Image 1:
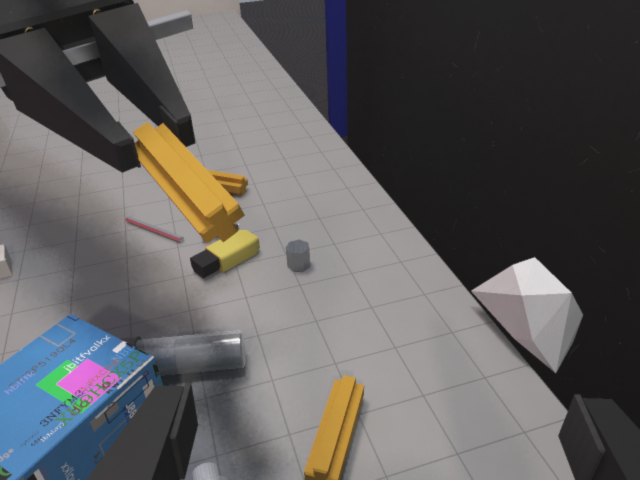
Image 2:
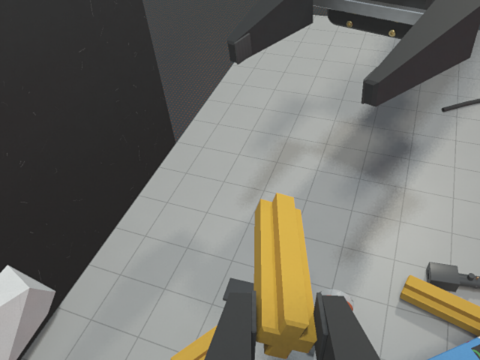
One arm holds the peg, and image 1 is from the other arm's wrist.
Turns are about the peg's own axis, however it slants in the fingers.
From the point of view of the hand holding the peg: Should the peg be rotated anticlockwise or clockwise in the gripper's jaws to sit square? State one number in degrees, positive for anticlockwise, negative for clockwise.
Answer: 17
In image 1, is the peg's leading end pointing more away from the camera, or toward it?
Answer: Toward
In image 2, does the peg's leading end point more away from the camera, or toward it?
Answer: Away
